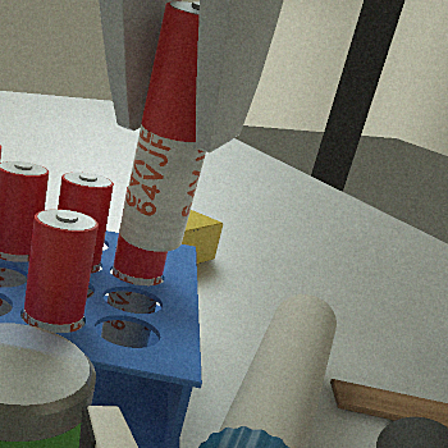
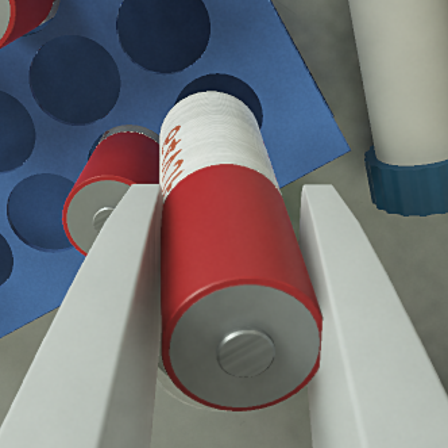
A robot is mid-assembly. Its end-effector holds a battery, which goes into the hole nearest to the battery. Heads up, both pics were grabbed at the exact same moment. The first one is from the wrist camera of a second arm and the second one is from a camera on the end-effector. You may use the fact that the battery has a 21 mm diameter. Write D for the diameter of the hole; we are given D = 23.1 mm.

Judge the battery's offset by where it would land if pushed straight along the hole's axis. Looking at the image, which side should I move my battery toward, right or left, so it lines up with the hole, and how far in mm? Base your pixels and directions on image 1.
Left, 1.4 mm
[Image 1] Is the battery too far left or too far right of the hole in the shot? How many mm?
Right, 1.4 mm
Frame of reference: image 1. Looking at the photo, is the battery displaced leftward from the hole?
No
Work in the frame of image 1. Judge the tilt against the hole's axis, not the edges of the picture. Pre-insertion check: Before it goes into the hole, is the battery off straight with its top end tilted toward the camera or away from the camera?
Its top end is tilted 7° toward the camera.
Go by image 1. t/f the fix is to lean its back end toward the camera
false
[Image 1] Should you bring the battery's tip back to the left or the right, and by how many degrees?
The right, 2°
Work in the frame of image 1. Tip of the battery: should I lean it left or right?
Right.
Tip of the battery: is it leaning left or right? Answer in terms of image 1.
Left.
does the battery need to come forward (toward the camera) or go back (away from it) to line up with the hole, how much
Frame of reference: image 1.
forward, 4.6 mm
